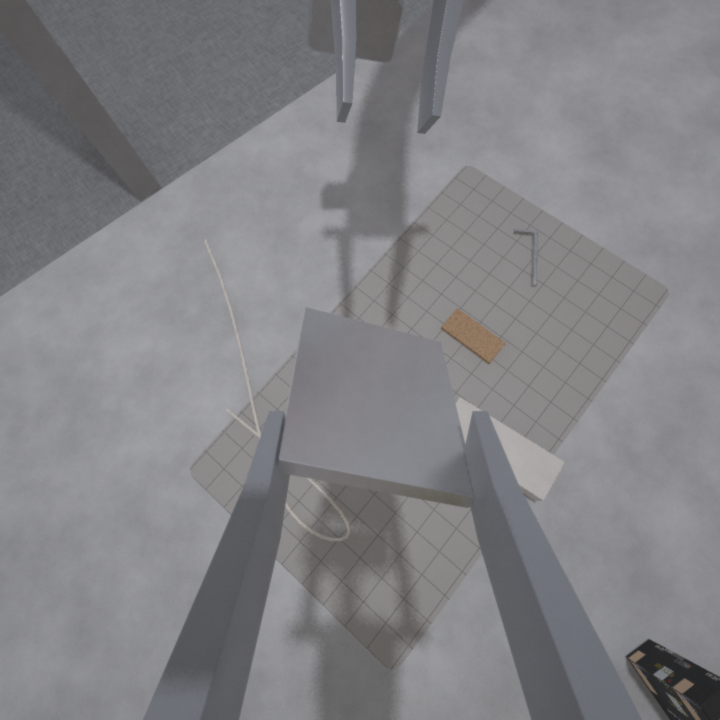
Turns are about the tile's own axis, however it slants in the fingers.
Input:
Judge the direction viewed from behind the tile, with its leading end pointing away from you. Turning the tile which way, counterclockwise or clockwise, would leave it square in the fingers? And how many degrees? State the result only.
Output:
17° counterclockwise
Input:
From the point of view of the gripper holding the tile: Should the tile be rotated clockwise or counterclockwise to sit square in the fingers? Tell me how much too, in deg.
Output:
17° counterclockwise
